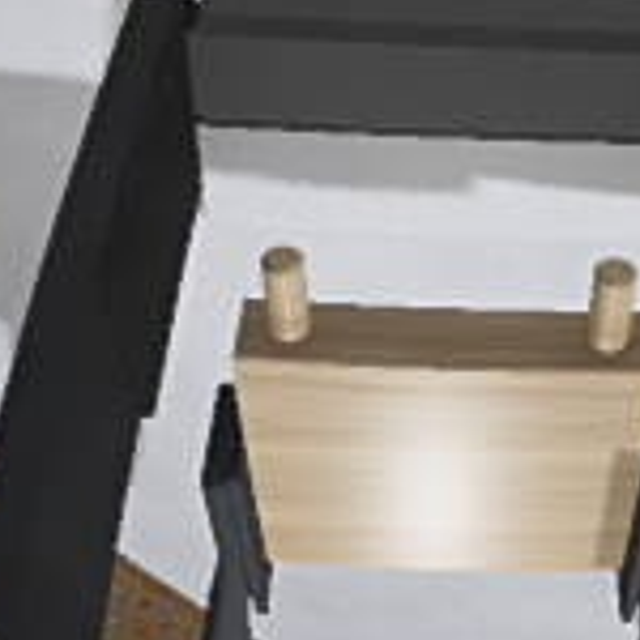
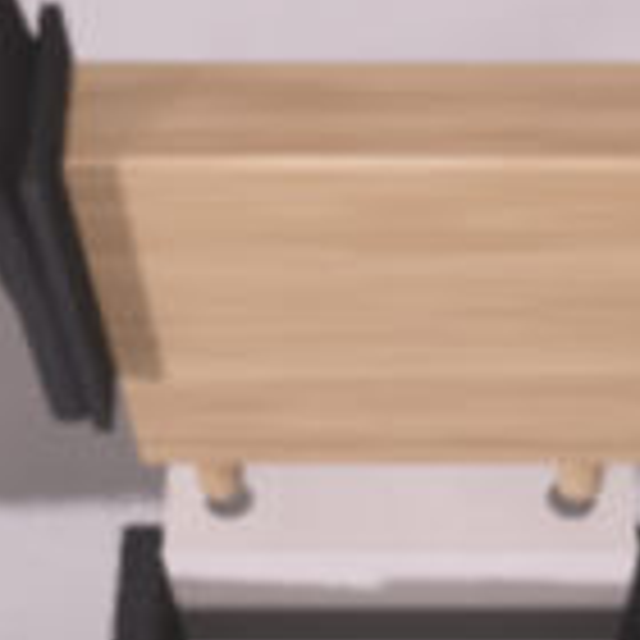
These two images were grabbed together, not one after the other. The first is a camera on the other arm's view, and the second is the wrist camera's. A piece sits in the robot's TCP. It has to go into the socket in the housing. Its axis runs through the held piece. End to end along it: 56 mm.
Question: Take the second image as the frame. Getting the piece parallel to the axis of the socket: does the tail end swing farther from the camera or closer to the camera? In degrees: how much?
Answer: 0 degrees

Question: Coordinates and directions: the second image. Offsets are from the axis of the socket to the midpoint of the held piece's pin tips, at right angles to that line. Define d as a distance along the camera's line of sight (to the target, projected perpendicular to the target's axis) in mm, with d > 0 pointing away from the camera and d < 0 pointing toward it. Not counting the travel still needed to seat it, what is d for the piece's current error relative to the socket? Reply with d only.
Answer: -2.6

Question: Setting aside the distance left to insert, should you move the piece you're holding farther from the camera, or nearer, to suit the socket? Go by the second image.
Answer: Farther
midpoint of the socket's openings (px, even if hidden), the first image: (452, 192)
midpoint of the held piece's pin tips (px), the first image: (449, 264)
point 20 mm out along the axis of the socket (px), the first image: (449, 320)
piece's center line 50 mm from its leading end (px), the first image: (444, 518)
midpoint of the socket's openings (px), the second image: (400, 497)
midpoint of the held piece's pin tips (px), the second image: (400, 481)
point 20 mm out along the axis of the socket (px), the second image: (397, 396)
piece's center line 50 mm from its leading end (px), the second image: (392, 163)
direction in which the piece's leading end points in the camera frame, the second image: [0.00, 0.39, 0.92]
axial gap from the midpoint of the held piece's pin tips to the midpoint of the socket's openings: 8.1 mm
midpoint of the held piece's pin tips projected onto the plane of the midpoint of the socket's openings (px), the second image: (401, 519)
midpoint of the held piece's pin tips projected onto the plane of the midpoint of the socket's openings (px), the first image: (450, 209)
